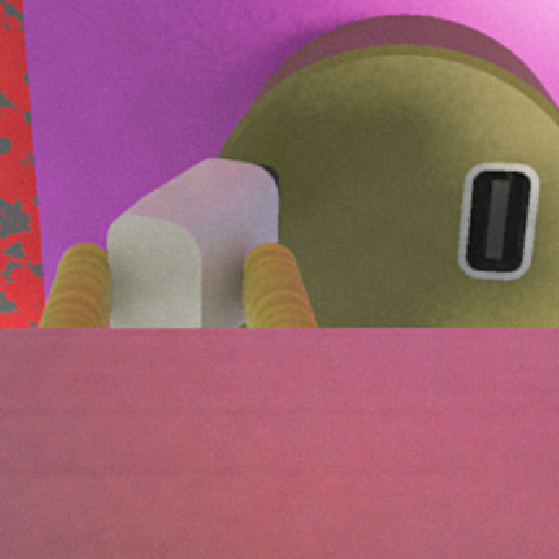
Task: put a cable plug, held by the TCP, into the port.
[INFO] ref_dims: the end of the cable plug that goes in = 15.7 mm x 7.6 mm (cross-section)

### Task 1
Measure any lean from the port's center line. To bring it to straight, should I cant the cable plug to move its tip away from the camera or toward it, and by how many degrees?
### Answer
Tip away from the camera, 1.8°
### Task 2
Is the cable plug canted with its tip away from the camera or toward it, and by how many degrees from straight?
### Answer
Tip toward the camera, 1.8°
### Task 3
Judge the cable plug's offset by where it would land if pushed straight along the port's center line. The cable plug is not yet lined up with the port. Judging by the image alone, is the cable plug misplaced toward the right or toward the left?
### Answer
Toward the left
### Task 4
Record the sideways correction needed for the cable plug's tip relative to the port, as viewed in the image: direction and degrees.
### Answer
Left, 15.4°
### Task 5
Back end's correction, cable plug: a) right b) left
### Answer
a
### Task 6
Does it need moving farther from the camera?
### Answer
Yes.
